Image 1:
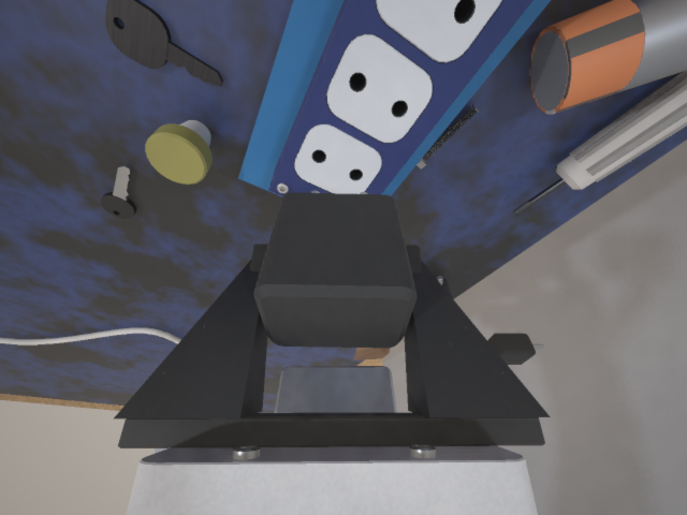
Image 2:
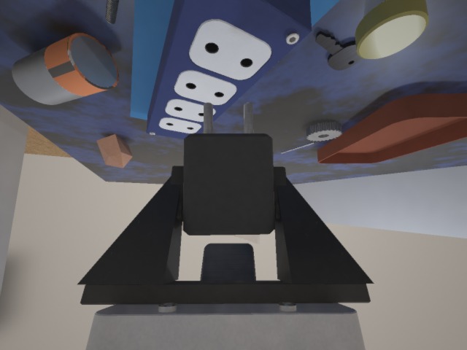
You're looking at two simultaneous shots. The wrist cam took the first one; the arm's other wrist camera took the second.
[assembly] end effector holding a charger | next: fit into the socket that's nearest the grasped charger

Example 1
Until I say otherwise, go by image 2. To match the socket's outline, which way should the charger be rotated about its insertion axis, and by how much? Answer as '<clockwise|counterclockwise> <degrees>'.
clockwise 28

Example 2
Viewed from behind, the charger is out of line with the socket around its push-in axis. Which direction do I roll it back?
Clockwise

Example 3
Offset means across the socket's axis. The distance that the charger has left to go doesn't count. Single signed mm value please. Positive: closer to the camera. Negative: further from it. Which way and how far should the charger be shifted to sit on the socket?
1.4

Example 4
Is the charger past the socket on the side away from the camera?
Yes

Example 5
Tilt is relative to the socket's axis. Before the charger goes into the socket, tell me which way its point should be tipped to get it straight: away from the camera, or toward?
Away

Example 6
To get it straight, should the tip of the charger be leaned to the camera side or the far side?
Lean it 3° to the far side.

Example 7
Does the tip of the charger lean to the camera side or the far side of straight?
It leans to the camera side, by 3°.
